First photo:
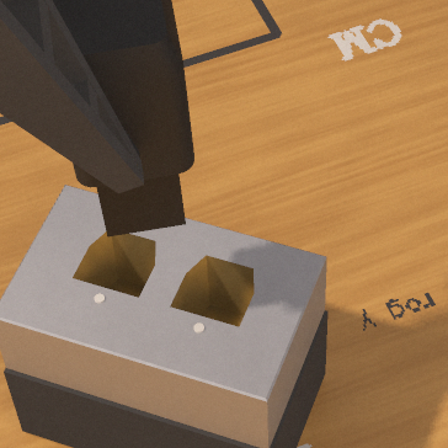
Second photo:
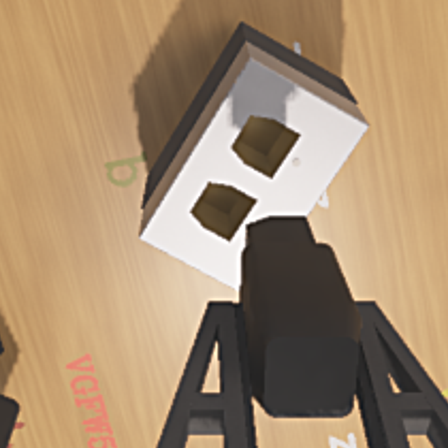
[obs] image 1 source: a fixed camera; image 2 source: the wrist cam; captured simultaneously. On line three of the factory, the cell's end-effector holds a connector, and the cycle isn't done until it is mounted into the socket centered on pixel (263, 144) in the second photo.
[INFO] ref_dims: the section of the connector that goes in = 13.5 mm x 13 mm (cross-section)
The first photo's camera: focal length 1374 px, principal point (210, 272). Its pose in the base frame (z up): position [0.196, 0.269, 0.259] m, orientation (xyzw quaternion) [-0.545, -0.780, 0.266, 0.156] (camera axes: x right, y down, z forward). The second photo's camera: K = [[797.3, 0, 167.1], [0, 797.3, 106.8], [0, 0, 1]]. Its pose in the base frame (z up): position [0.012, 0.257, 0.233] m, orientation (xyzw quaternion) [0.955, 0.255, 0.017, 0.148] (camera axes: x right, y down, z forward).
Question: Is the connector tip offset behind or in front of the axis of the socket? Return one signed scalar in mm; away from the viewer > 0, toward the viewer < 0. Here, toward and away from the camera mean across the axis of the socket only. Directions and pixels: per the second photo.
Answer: 11.7
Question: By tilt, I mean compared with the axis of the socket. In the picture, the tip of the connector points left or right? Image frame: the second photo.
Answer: left
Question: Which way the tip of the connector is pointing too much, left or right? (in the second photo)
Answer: It points too much to the left.
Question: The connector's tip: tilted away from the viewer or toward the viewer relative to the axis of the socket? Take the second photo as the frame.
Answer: toward
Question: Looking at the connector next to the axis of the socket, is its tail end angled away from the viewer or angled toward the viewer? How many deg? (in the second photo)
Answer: 2 degrees away
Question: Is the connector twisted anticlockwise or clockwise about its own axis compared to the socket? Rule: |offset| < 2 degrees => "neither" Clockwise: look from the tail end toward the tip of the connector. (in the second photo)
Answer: anticlockwise
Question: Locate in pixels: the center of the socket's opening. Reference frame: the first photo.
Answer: (217, 288)
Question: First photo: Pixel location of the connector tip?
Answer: (142, 201)
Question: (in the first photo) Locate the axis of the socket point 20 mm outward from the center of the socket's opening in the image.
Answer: (212, 224)
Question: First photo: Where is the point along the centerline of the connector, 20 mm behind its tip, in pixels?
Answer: (129, 127)
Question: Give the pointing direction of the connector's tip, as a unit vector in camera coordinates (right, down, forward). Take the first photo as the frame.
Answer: [0.06, 0.55, 0.83]
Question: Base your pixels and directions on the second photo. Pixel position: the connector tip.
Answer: (274, 242)
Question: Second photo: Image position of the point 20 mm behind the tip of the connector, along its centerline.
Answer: (287, 292)
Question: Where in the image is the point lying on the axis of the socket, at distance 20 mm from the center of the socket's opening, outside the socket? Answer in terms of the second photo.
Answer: (269, 174)
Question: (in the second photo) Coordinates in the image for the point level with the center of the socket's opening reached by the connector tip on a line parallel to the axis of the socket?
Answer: (264, 188)
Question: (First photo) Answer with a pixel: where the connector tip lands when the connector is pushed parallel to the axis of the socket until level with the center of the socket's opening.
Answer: (155, 300)
